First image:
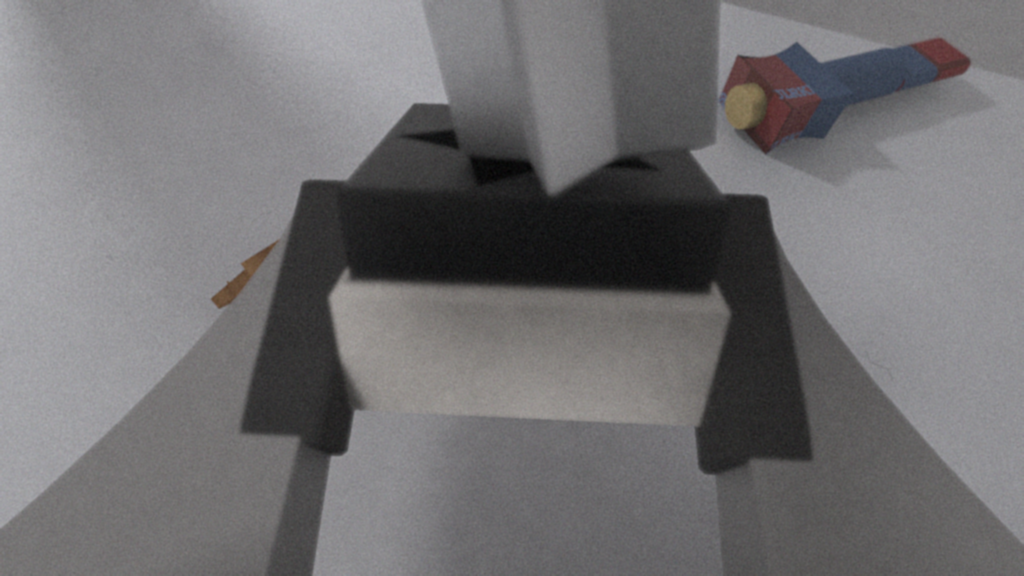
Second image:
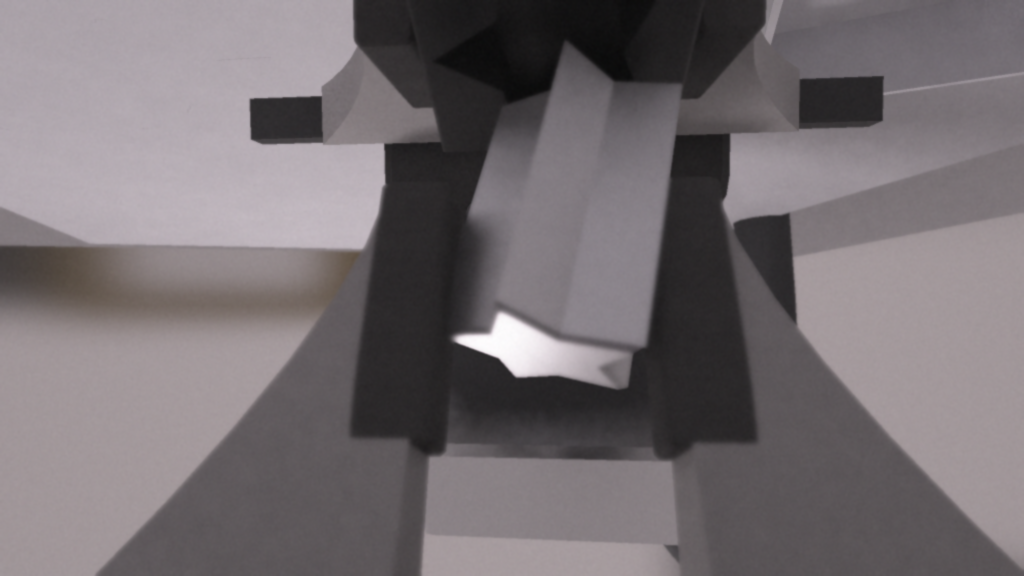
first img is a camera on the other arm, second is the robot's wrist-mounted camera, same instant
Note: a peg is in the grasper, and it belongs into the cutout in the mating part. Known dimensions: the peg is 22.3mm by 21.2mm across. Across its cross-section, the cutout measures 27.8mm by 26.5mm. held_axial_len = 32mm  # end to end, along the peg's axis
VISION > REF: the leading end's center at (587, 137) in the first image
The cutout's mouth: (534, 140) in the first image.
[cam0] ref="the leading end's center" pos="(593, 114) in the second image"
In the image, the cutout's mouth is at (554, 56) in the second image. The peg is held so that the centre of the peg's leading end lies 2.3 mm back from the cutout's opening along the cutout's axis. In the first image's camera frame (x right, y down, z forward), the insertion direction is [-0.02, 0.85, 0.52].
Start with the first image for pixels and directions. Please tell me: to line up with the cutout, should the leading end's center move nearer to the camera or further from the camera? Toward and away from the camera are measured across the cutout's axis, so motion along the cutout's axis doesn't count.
Further

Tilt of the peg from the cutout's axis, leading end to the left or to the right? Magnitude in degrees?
Right, 12°

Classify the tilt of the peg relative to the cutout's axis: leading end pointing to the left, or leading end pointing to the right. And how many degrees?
Right, 12°

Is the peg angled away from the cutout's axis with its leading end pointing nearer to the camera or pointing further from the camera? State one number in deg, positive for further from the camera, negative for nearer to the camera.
+6

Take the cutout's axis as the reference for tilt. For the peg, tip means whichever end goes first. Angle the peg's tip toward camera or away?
toward
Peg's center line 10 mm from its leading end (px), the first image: (574, 19)
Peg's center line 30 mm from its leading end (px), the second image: (544, 335)
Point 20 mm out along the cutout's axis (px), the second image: (556, 186)
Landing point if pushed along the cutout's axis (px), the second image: (593, 101)
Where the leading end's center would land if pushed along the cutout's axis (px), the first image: (585, 162)
